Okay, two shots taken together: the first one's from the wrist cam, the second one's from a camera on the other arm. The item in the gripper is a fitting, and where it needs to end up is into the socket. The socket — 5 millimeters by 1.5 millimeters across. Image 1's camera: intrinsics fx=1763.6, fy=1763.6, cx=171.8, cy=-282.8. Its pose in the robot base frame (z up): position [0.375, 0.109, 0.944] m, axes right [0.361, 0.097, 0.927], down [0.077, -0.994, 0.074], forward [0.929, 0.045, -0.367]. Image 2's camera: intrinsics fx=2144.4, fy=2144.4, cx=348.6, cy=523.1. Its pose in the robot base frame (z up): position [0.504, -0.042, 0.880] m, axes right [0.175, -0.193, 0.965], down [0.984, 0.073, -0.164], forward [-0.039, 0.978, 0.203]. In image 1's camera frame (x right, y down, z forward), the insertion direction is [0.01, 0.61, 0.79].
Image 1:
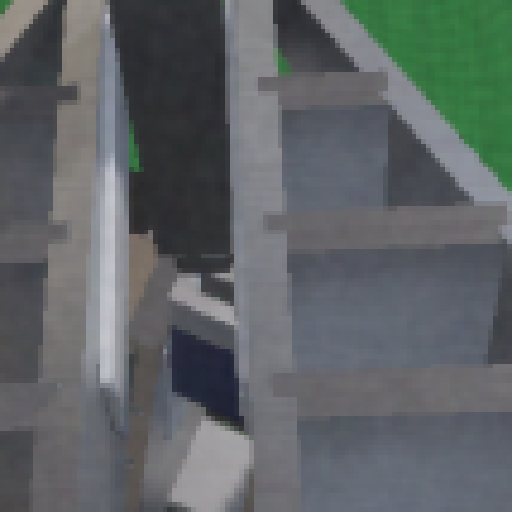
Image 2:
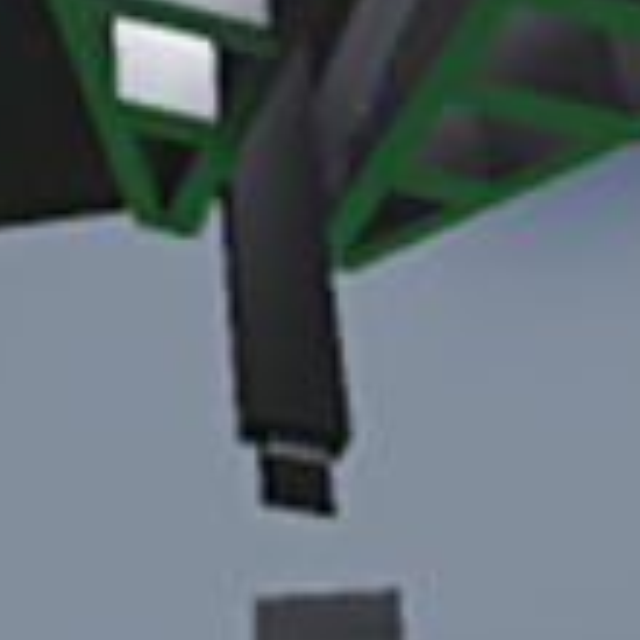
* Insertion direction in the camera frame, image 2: [0.02, 0.77, -0.63]
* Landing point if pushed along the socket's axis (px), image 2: (302, 604)
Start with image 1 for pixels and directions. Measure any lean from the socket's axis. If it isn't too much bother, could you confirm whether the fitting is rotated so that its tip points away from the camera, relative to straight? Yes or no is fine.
No
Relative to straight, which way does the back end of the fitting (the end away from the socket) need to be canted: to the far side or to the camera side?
Camera side
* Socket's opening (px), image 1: (227, 292)
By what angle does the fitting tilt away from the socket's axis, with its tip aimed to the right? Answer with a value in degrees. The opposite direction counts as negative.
4
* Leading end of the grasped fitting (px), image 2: (302, 508)
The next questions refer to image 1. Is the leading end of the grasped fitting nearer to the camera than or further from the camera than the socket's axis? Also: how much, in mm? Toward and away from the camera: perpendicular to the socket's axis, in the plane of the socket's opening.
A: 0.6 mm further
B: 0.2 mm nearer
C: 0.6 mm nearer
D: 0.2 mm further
C
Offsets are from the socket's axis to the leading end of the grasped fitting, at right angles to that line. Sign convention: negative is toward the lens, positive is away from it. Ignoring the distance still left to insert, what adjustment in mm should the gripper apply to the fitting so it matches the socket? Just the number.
0.6
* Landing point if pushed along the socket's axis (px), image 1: (204, 299)
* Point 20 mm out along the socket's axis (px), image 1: (231, 188)
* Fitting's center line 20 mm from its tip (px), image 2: (277, 261)
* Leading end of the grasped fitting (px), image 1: (205, 267)
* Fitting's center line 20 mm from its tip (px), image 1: (187, 146)
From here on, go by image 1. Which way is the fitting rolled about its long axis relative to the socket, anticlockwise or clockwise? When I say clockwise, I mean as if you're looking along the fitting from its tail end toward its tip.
Anticlockwise
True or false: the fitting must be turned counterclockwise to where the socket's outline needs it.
False
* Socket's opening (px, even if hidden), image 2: (330, 616)
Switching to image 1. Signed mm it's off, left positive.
1.7 mm
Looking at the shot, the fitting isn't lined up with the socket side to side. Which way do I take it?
Right
